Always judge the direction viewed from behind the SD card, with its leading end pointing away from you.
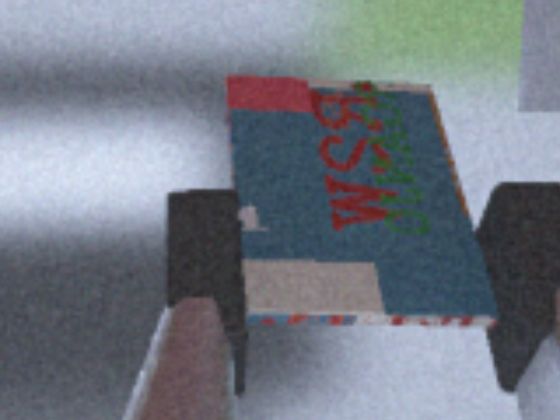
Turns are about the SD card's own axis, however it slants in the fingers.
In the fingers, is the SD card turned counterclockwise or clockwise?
clockwise

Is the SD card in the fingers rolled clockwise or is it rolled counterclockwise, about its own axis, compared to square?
clockwise
